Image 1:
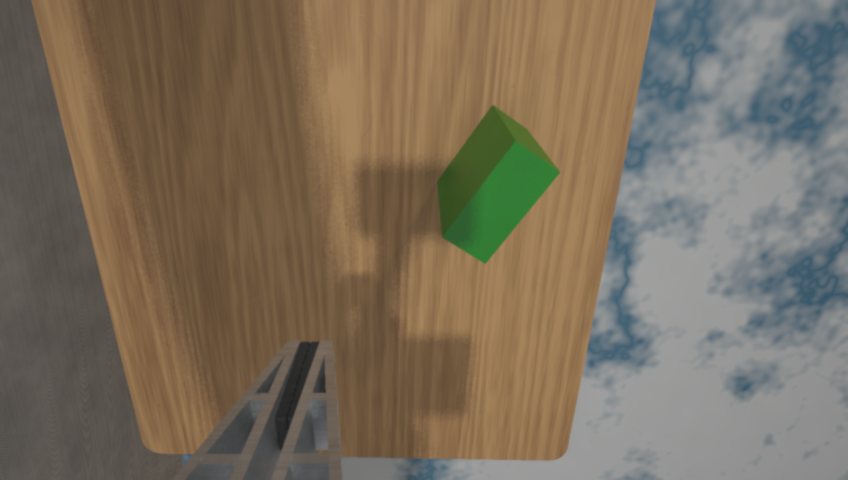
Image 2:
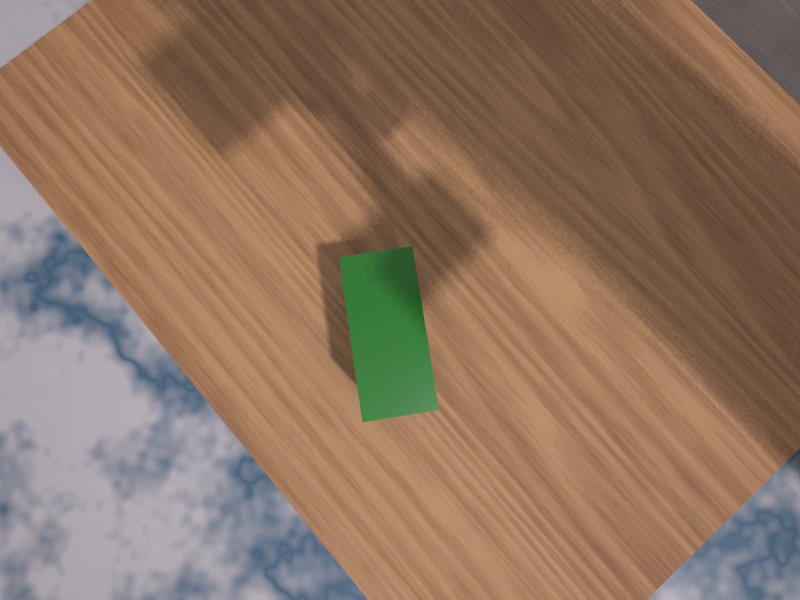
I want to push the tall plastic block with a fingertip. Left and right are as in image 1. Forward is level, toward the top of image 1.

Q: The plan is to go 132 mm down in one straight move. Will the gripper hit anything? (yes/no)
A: no
